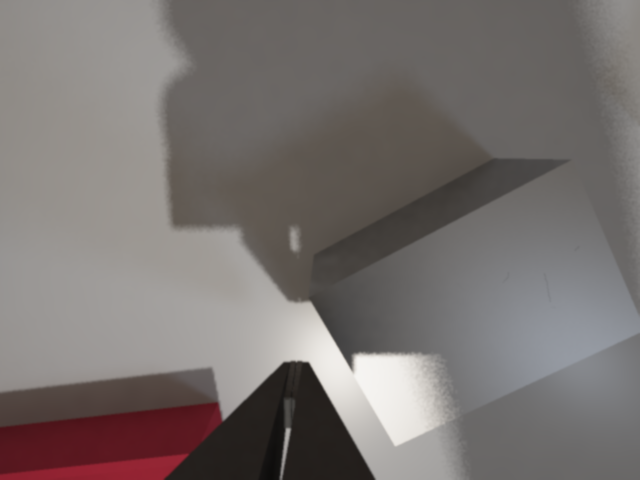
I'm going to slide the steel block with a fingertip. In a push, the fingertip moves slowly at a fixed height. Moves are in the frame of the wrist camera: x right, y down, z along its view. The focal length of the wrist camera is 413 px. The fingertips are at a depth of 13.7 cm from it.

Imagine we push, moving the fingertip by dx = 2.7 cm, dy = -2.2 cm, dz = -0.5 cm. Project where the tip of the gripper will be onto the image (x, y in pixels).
(381, 308)

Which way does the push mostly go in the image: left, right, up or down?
right

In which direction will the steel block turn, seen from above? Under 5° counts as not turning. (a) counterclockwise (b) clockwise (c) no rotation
b

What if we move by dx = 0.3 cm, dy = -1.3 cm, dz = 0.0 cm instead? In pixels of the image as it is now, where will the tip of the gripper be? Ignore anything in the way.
(306, 332)
